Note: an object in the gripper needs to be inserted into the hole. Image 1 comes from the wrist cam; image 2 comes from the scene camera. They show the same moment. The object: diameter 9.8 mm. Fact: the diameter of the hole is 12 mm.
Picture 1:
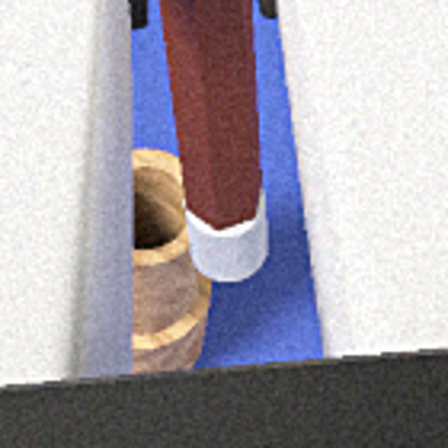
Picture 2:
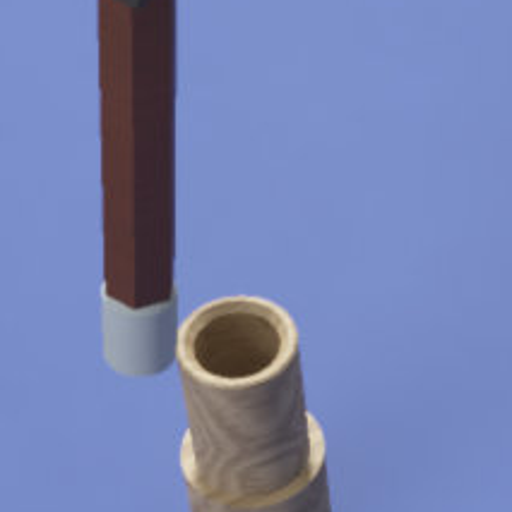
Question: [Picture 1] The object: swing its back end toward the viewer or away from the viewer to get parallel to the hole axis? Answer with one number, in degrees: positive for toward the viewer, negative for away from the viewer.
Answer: 4
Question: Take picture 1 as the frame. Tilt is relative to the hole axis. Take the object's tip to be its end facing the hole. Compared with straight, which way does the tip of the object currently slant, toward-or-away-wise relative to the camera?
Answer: Toward the camera
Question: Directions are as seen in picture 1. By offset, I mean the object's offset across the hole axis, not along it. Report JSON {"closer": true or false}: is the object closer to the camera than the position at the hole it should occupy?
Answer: {"closer": true}
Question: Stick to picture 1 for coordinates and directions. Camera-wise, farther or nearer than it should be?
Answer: Nearer
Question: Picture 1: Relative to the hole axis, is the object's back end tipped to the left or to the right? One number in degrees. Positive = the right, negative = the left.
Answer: -7
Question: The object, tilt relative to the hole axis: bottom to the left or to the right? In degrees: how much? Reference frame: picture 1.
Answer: right, 7°
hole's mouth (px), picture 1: (145, 203)
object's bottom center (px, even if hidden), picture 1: (229, 250)
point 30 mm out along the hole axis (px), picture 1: (152, 87)
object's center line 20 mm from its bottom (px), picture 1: (221, 165)
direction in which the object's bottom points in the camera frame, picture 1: [0.05, 0.67, 0.74]
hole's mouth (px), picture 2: (236, 339)
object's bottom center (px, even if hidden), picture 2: (140, 356)
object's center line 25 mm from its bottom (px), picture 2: (139, 214)
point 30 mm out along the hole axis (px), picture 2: (212, 183)
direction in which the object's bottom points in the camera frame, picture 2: [-0.05, 0.69, 0.72]
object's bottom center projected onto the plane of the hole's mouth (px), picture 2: (144, 379)
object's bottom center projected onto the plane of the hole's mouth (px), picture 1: (226, 266)
